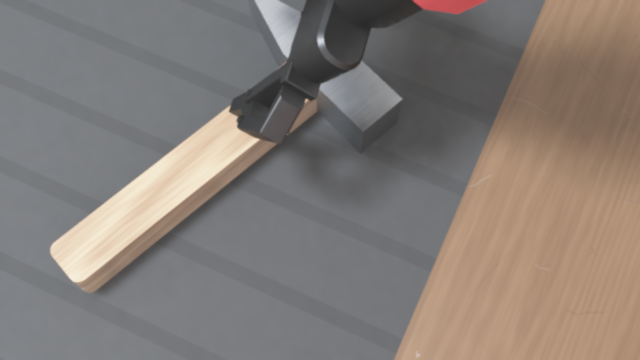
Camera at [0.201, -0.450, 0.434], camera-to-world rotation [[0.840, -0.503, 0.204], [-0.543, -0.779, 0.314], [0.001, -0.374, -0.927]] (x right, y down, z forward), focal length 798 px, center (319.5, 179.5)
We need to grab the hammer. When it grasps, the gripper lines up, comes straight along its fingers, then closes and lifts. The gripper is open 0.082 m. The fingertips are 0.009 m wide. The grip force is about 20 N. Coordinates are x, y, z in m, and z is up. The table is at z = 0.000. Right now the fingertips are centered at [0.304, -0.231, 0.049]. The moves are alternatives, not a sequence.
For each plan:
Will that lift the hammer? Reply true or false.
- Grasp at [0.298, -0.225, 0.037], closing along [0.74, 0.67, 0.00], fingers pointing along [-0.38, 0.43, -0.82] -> false
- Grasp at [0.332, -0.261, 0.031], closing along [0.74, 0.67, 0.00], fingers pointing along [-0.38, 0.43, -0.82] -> false
